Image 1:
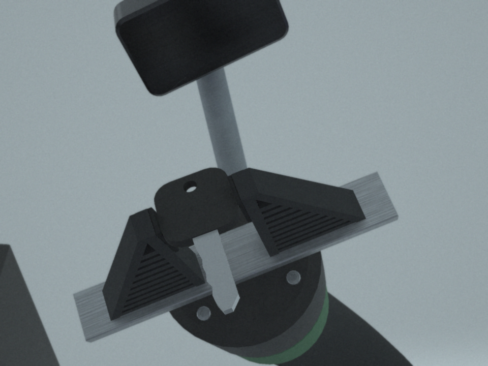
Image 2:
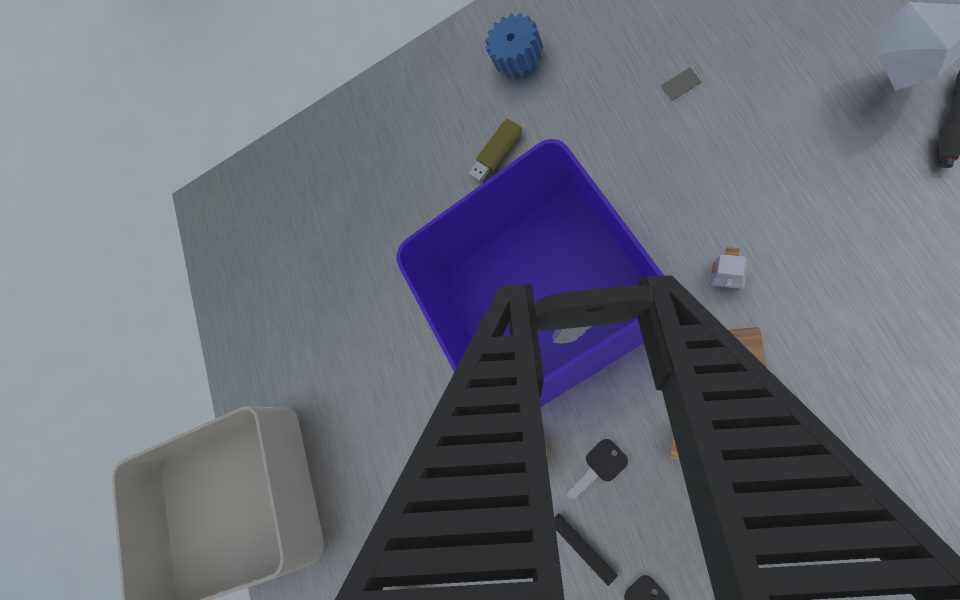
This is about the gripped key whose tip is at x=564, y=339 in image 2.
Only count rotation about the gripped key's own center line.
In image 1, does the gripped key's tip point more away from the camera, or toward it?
Toward
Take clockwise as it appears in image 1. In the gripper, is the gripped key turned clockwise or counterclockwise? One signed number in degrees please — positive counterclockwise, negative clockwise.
-2
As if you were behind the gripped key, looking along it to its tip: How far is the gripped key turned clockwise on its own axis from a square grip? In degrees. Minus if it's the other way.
-2
